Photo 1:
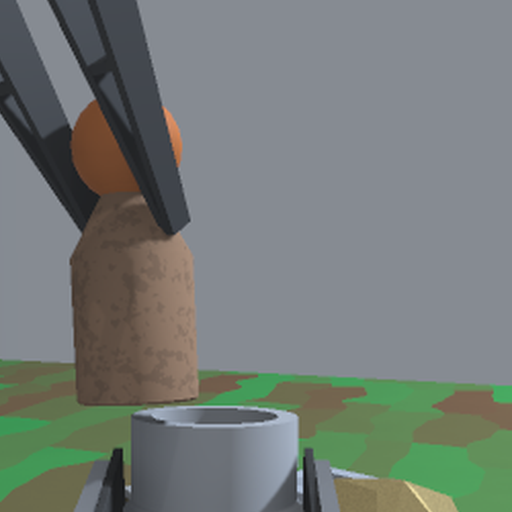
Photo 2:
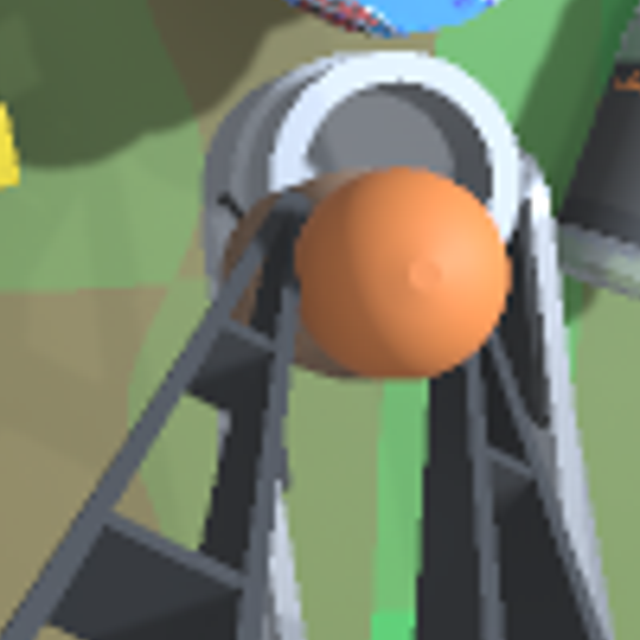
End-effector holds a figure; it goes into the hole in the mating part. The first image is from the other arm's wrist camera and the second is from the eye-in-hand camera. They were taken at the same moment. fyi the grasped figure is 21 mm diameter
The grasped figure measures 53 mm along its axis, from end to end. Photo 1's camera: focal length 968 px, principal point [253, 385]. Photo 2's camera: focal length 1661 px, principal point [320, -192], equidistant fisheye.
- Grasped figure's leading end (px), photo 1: [138, 401]
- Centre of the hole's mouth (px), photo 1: [215, 415]
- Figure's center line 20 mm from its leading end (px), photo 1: [133, 286]
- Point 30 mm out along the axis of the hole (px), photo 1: [216, 250]
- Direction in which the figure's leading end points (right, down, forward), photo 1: [0.04, 1.00, 0.06]
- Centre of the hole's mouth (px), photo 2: [399, 179]
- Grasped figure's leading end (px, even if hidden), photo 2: [313, 275]
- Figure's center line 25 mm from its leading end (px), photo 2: [357, 275]
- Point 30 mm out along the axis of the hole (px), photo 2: [482, 170]
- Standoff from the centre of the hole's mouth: 3.5 mm
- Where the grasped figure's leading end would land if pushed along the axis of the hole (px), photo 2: [306, 274]
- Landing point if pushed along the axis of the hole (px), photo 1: [138, 421]

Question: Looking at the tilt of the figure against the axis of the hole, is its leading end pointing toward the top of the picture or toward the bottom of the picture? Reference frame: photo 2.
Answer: Down

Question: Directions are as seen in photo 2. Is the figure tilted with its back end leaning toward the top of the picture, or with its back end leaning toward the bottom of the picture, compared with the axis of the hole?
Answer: Up

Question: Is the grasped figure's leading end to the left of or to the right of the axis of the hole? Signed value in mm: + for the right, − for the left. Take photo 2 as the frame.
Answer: -11.1

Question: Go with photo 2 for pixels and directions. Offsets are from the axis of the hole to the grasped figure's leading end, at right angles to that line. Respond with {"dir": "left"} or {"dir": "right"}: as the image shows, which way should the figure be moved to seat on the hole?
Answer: {"dir": "right"}

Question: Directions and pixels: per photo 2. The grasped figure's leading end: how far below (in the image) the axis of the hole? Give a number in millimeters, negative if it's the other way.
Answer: 11.1

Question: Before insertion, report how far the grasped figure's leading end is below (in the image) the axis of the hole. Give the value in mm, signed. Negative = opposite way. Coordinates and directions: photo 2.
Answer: 11.1

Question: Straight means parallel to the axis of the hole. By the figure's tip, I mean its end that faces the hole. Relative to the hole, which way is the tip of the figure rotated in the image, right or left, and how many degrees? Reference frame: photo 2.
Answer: Right, 3 degrees

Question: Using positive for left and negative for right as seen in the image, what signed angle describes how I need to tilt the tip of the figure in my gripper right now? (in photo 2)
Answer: 3°
